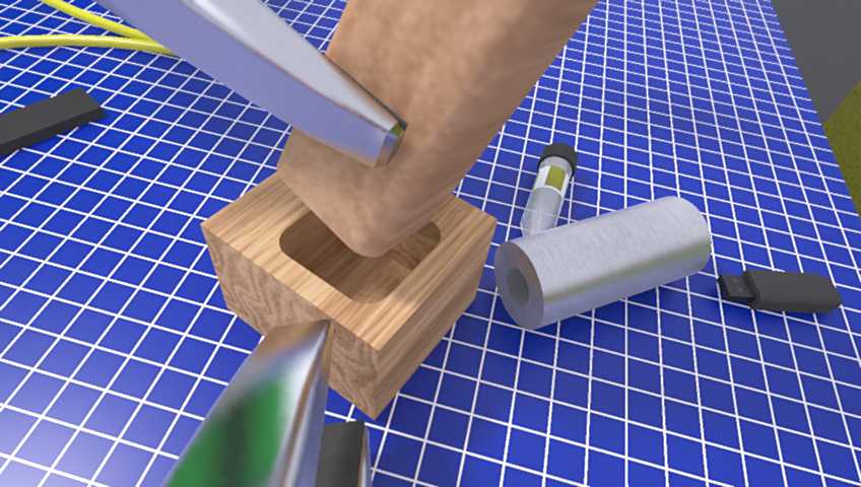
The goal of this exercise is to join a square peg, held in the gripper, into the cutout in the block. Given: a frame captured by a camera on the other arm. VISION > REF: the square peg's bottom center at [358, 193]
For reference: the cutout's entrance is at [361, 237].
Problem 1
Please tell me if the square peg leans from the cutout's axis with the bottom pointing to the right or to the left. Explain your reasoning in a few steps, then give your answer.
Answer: Bottom at [358, 193]
50 mm back along its center line: [438, 60]
If it were straight, that would be at [359, 43]
The difference has a component of 80.4 px to the right
At about 4.07 px/mm, that's 80.4 / 4.07 = 19.8 mm
Its back end leans asin(19.8 / 50) = 23° that way, so its bottom points to the left
Answer: Left
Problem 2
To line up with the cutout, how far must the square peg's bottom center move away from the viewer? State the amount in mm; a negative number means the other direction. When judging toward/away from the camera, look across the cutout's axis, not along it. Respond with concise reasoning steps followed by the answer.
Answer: Bottom at [358, 193], cutout at [361, 237]
Gap along the axis ≈ 16.9 mm
Pushed straight in, it lands at [358, 229]
Its miss has a component of 7.6 px away from the viewer
Scale that way ≈ 2.25 px/mm
Offset = 7.6 / 2.25 = 3.4 mm
Answer: -3.4
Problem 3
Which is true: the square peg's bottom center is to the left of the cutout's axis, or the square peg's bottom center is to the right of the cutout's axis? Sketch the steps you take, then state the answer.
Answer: Bottom at [358, 193], cutout at [361, 237]
Gap along the axis ≈ 16.9 mm
Pushed straight in, it lands at [358, 229]
Its miss has a component of 3.3 px to the left
Scale that way ≈ 3.03 px/mm
Offset = 3.3 / 3.03 = 1.1 mm
Answer: Left
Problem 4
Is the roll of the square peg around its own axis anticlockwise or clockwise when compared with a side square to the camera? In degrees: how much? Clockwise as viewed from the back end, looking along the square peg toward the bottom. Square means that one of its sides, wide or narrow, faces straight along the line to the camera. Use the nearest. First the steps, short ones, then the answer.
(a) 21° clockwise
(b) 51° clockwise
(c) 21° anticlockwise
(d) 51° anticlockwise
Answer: Across its bottom, its midline runs from [315, 151] to [403, 236]
Square to the camera, that would run from [303, 159] to [412, 225]
So it's rolled about 21° clockwise
Answer: a
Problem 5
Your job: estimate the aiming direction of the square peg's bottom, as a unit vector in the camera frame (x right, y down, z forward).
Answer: [-0.48, 0.60, 0.64]
